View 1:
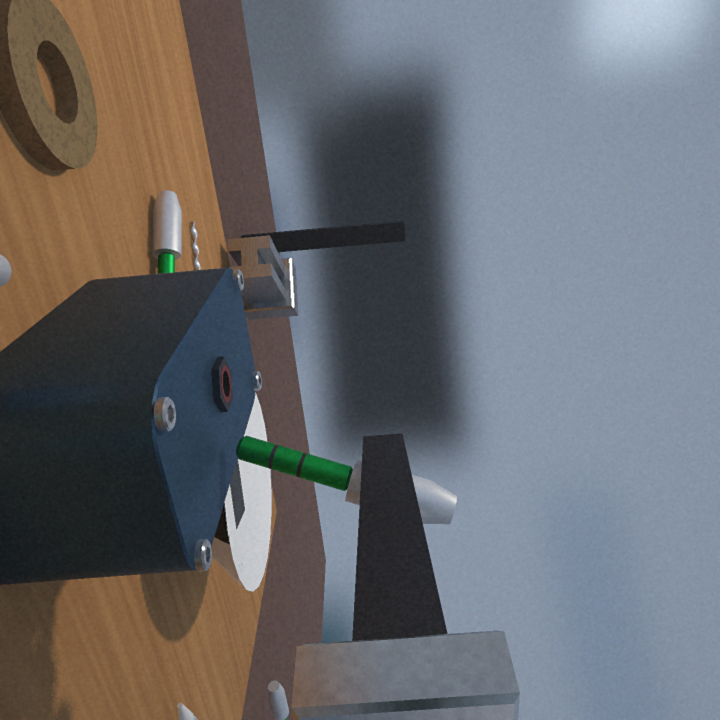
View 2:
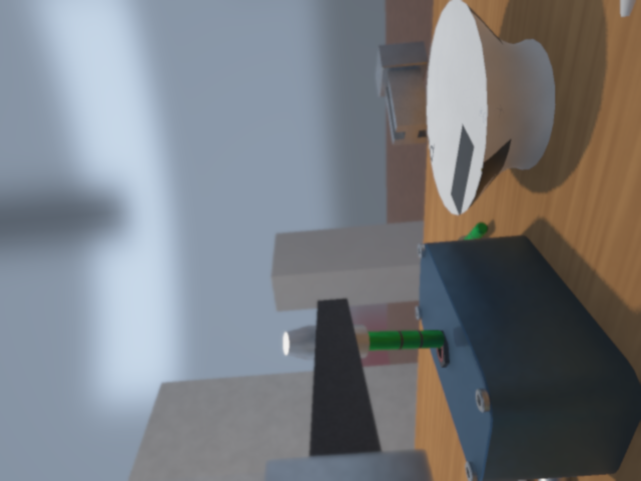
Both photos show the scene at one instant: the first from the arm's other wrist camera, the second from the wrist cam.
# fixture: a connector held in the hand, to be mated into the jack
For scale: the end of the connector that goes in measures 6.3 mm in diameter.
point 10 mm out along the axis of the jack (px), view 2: (413, 351)
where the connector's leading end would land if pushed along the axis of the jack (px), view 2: (448, 338)

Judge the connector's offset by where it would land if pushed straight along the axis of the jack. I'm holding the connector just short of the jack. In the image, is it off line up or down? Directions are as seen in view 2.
up

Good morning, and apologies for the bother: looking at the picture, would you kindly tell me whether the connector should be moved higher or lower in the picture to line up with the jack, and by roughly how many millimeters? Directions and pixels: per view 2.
Lower, by 3.7 mm

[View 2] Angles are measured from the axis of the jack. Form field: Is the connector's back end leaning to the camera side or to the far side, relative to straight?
The back end leans 21° to the camera side.
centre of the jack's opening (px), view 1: (226, 383)
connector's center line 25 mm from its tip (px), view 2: (376, 340)
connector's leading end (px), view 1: (239, 446)
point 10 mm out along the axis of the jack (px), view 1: (264, 380)
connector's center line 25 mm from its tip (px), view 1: (332, 474)
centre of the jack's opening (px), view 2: (439, 349)
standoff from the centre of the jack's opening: 2.4 mm
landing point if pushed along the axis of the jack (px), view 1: (229, 447)
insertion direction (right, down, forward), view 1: [-1.00, 0.08, 0.03]

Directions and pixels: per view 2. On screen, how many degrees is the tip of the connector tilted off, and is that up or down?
2°, down

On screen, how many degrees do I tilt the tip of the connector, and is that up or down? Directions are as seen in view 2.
2°, up

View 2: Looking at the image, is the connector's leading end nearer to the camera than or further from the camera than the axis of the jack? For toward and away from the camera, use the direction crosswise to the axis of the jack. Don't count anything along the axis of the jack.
nearer

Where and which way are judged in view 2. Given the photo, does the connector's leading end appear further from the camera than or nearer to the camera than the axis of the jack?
nearer
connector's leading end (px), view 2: (441, 338)
